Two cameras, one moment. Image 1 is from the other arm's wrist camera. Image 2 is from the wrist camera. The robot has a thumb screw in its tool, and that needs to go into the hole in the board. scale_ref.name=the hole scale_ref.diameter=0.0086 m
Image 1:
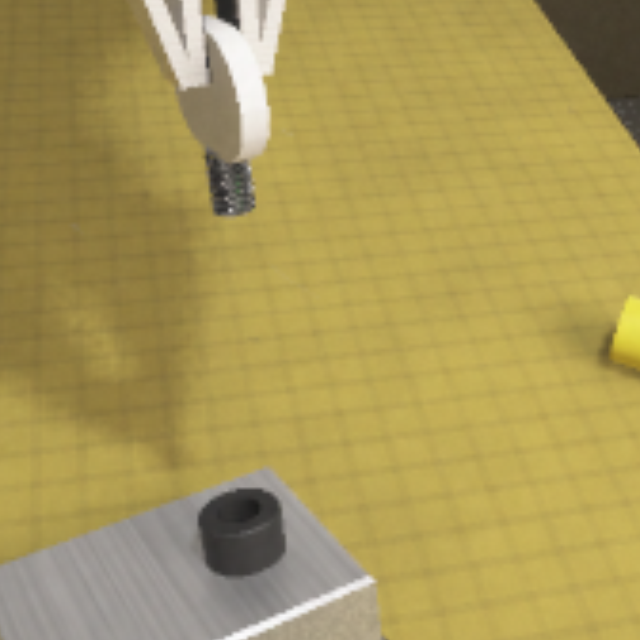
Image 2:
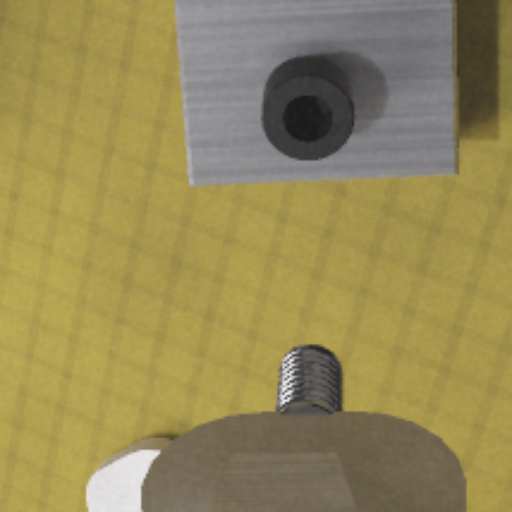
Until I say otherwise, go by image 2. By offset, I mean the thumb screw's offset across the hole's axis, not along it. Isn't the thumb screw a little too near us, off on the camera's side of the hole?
No
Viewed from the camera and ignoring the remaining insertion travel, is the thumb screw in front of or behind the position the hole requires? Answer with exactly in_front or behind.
behind
